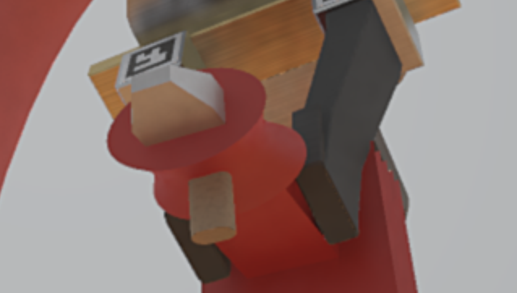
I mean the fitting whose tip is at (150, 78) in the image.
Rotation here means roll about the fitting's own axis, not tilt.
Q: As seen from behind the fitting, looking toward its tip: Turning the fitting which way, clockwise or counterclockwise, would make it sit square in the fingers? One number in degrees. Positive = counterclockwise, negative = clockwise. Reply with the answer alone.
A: -5
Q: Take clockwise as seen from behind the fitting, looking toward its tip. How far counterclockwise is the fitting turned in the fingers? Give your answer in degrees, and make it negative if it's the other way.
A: 5
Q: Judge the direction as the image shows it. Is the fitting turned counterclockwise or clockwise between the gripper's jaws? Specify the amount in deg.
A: clockwise, 5°
